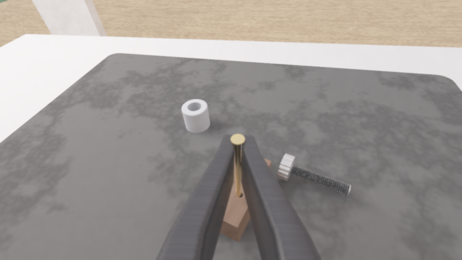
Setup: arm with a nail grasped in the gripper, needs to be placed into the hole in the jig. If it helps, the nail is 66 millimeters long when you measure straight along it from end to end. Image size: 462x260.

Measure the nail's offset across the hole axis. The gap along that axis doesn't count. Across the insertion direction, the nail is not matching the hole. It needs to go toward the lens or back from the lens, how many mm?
Back from the lens, 3 mm.
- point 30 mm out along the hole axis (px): (239, 172)
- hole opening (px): (240, 194)
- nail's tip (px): (238, 197)
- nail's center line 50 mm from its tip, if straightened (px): (236, 155)
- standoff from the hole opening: 2 mm
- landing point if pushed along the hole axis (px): (238, 198)
